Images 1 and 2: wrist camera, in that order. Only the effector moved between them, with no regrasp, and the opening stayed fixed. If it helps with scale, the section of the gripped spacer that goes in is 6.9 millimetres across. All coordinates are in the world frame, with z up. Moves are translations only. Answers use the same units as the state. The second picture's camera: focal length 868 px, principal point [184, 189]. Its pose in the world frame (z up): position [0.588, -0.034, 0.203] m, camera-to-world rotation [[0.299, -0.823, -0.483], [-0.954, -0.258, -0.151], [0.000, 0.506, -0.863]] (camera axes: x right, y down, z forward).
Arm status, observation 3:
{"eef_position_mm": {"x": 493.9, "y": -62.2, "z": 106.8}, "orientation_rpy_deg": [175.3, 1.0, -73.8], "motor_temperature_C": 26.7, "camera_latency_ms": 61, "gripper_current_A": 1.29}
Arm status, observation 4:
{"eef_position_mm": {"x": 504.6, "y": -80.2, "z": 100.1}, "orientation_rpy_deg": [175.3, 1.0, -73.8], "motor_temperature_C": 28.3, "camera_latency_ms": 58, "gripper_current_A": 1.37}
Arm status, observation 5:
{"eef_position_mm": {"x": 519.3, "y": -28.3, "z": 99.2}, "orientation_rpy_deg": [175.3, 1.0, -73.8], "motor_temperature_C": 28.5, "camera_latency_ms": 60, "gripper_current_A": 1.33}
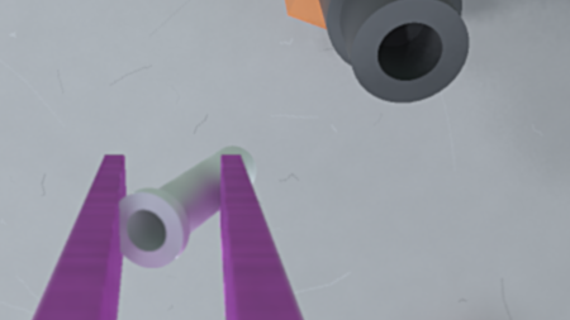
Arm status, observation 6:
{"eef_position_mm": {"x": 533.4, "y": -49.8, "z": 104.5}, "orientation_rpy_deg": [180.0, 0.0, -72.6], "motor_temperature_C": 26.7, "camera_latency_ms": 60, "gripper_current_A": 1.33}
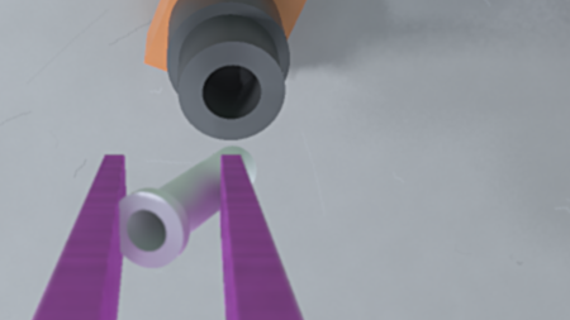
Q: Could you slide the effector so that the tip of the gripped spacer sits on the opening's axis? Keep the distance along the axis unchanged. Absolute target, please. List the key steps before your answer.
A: Now at {"x": 533.4, "y": -49.8, "z": 104.5}
Move by {"x": 6.1, "y": 1.8, "z": 0.0}
x: 533.4 + 6.1 = 539.5
y: -49.8 + 1.8 = -48.0
z: 104.5 + 0.0 = 104.5
Final answer: {"x": 539.5, "y": -48.0, "z": 104.5}
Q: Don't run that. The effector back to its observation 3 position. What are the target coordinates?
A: {"x": 493.9, "y": -62.2, "z": 106.8}
